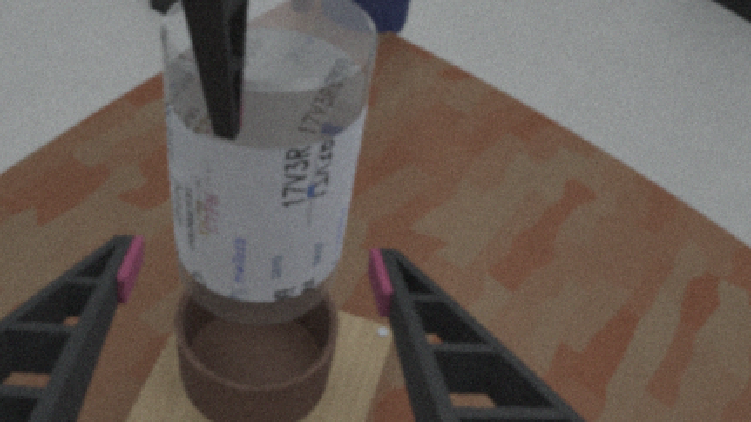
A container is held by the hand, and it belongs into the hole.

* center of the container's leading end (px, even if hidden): [257, 262]
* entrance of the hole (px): [256, 317]
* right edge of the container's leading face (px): [331, 265]
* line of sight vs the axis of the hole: 35 deg
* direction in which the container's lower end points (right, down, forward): [-0.07, 0.59, 0.81]
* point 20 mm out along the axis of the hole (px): [258, 289]
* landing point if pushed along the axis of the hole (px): [254, 319]
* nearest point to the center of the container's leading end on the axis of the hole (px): [259, 260]
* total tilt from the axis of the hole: 0 deg
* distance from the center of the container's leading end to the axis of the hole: 1 mm
